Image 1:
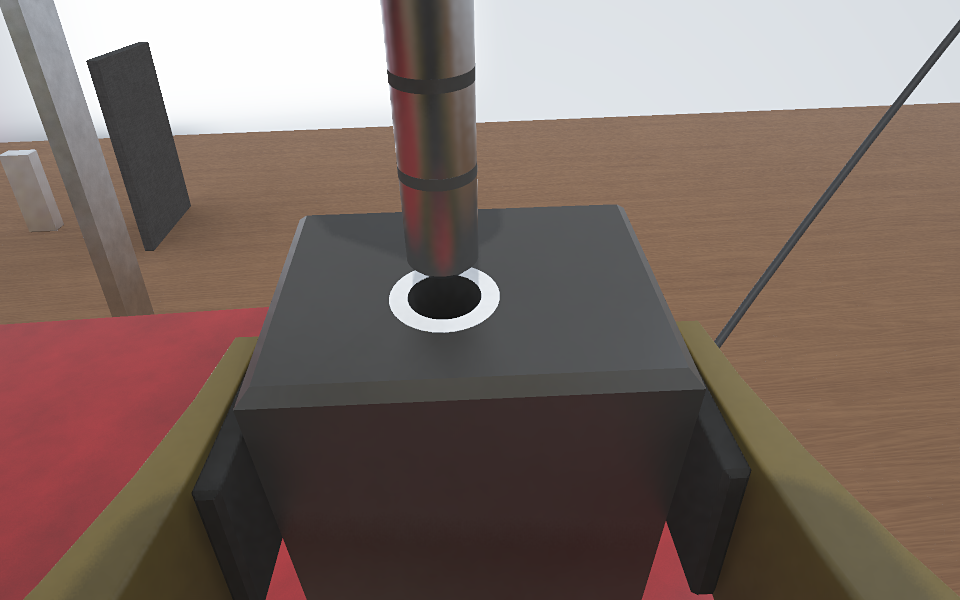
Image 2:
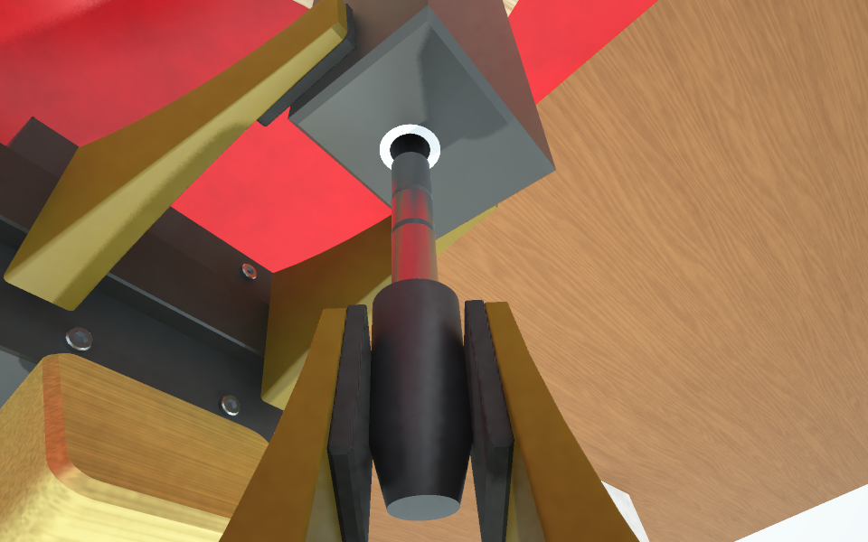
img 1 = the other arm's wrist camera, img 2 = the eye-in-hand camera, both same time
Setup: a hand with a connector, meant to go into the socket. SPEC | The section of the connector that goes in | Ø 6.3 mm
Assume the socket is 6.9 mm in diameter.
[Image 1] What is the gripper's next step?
It's lined up and straight, so guide it straight in.
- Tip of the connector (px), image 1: (443, 264)
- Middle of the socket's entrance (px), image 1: (444, 296)
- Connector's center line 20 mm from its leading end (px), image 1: (428, 27)
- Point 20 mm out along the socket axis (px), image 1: (430, 80)
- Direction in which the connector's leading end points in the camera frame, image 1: [0.01, 0.78, 0.62]
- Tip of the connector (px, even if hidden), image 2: (410, 164)
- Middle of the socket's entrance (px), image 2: (410, 150)
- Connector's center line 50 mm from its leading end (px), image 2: (421, 455)
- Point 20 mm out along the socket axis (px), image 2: (413, 232)
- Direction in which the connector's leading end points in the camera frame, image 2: [-0.05, -0.74, 0.67]
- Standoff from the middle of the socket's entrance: 3.7 mm
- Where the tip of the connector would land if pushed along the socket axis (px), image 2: (410, 150)
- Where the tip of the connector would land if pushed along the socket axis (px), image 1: (445, 296)
